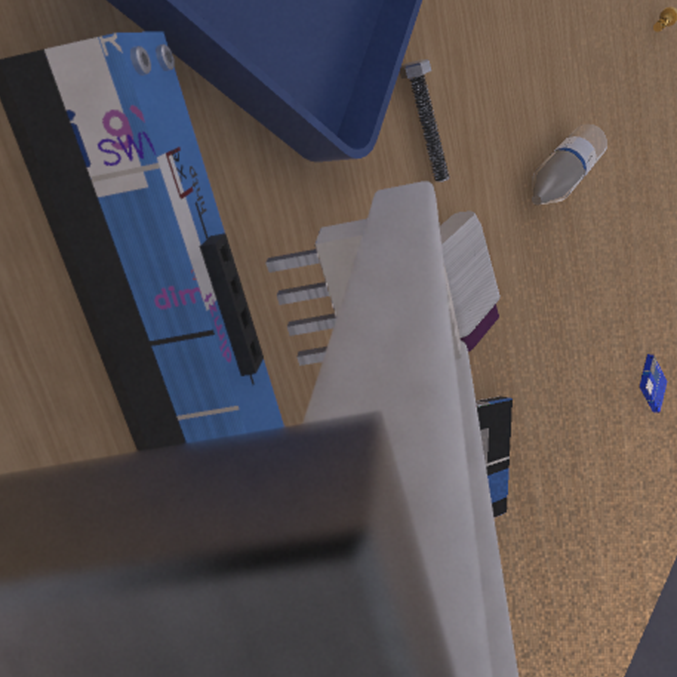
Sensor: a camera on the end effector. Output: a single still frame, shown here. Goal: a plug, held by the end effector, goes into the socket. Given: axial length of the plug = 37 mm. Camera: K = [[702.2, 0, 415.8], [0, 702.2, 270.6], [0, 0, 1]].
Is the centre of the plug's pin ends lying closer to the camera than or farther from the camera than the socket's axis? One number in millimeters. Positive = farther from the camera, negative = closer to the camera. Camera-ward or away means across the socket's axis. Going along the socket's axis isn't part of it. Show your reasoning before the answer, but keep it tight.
Leading end at x=284, y=313, socket at x=240, y=303
Gap along the axis ≈ 11.1 mm
Pushed straight in, it lands at x=236, y=322
Its miss has a component of 7.8 px closer to the camera
Scale that way ≈ 1.56 px/mm
Offset = 7.8 / 1.56 = 5.0 mm
Final answer: -5.0

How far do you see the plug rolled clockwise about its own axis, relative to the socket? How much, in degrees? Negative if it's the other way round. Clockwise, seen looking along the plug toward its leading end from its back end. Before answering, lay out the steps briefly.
Across its leading end, its midline runs from x=266, y=260 to x=300, y=362
Matched to the socket, that would run from x=268, y=257 to x=299, y=366
So it's rolled about 6° counterclockwise
Final answer: -6

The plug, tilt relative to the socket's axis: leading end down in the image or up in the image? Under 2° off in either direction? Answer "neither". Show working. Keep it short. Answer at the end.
Leading end at x=284, y=313
30 mm back along its center line: x=416, y=289
If it were straight, that would be at x=416, y=289
The difference has a component of 0.0 px down in the image
At about 4.6 px/mm, that's 0.0 / 4.6 = 0.0 mm
Its back end leans asin(0.0 / 30) = 0° that way
Final answer: neither
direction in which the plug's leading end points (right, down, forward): [-0.98, 0.18, 0.10]
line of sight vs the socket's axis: 70°
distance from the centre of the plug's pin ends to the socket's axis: 6.3 mm
